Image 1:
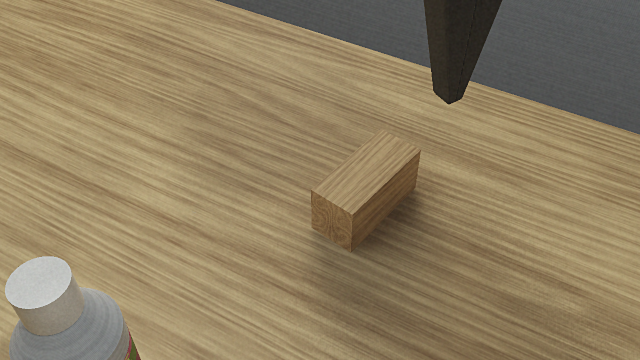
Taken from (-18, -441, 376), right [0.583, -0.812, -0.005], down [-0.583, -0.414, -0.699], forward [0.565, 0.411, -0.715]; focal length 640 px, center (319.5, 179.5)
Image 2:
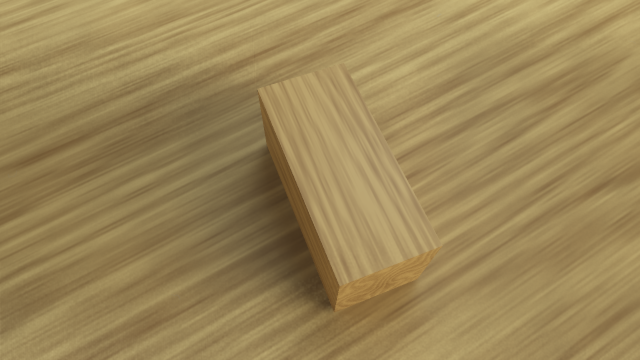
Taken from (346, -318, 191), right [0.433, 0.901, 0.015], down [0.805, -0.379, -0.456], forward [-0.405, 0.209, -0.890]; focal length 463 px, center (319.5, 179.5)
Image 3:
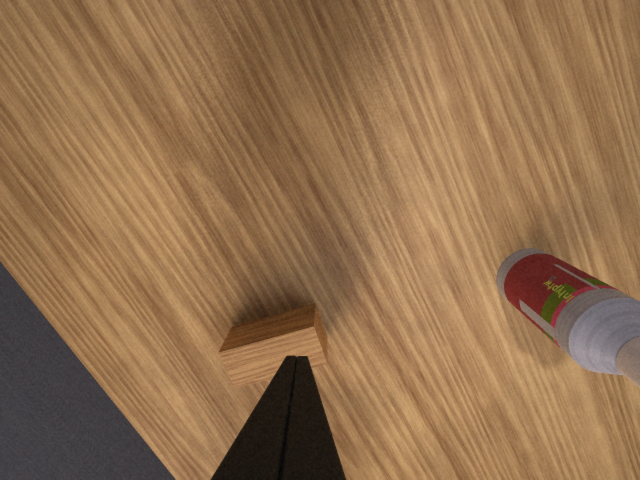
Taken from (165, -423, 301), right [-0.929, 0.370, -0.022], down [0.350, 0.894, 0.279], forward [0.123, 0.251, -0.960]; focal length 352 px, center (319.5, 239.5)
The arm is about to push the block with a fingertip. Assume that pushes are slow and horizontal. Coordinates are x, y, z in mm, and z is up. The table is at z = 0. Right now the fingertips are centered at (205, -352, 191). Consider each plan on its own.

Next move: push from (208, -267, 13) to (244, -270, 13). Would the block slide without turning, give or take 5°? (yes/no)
yes

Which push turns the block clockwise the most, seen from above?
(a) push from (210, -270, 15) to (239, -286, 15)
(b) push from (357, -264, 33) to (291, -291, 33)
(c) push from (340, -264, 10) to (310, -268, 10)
(b)

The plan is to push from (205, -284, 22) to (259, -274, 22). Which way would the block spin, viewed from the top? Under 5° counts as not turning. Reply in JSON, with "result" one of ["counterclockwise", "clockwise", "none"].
{"result": "none"}

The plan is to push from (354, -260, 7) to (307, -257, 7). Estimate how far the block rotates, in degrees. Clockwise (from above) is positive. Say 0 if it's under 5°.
-11

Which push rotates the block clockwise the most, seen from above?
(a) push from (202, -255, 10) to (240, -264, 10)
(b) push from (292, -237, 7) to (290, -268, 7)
(b)

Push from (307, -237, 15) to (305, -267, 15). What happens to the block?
It slides, and turns clockwise by about 20° (seen from above).
